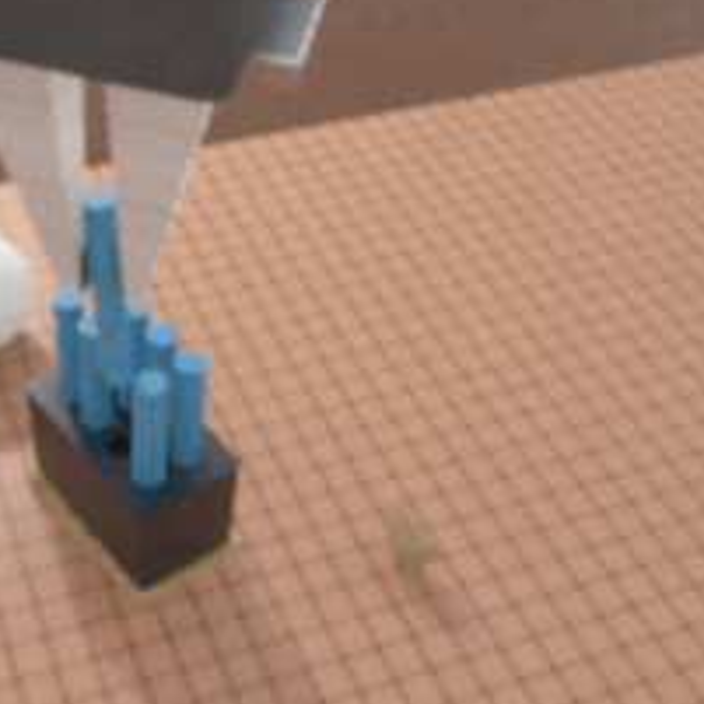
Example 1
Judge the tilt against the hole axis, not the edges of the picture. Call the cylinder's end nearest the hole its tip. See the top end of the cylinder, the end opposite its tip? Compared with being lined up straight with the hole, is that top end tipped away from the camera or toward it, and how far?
Away from the camera, 8 degrees.

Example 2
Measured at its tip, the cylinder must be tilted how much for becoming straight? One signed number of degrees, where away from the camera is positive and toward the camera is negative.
+8°

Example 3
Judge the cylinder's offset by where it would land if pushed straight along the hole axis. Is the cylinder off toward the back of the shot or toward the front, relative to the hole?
Toward the front

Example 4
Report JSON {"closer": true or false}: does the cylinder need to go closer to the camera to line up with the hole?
{"closer": false}

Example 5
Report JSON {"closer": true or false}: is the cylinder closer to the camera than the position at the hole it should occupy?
{"closer": true}

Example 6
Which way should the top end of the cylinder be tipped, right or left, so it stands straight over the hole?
It should be tipped right.

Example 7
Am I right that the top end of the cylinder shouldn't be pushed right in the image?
No
